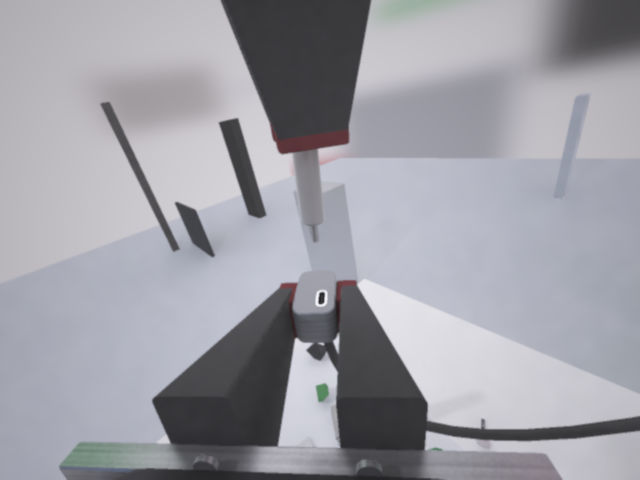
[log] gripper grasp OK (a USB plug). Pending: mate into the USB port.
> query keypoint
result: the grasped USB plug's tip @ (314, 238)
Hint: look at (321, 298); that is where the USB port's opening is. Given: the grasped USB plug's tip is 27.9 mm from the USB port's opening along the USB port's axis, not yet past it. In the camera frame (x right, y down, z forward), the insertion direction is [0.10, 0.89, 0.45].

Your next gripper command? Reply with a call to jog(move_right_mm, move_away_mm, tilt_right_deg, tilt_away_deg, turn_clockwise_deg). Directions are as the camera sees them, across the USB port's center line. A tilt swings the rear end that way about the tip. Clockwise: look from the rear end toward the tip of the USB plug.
jog(-0.1, 0.1, -1, -3, 16)
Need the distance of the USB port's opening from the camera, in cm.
11.3 cm
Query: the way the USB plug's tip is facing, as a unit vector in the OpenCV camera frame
[0.09, 0.91, 0.40]
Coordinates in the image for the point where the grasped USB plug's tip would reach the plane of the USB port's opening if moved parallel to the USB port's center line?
(321, 298)
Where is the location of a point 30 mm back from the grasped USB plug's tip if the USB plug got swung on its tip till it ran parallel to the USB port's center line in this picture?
(303, 154)
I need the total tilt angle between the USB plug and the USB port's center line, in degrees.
3 deg
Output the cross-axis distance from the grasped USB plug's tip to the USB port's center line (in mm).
0 mm
